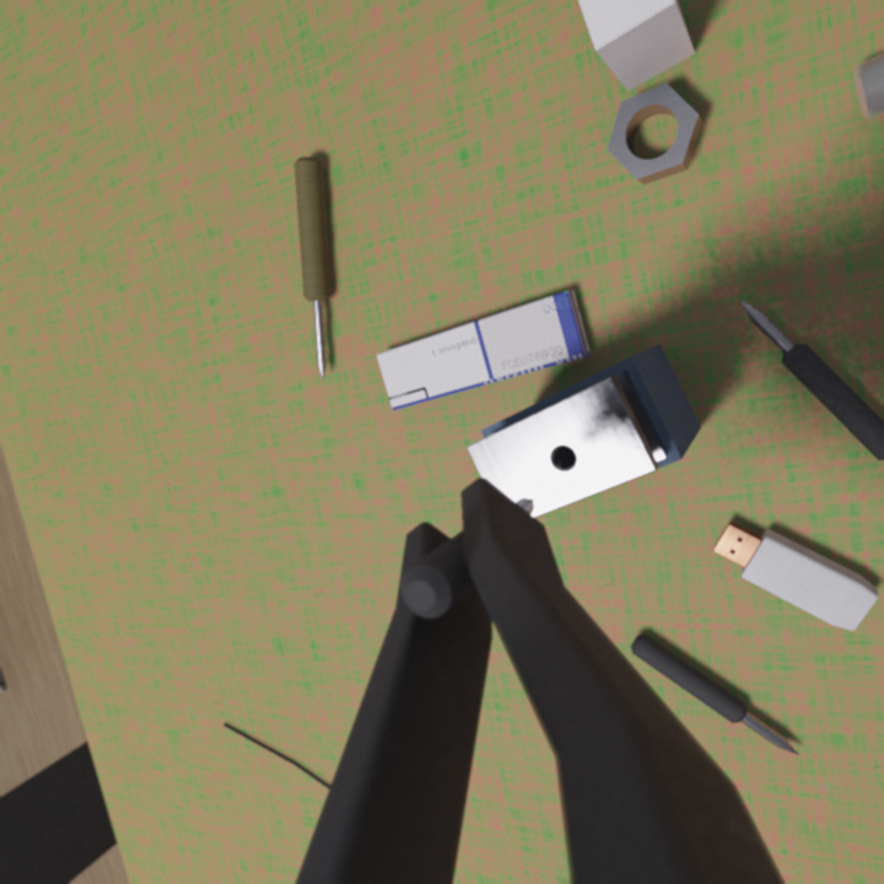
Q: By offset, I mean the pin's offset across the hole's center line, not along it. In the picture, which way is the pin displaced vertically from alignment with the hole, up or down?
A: Down
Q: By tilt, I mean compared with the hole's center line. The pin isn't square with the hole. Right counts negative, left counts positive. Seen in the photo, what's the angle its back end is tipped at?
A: -4°
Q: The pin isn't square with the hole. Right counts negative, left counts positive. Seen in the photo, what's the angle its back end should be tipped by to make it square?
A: 4°
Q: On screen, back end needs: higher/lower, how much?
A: Lower, 3°
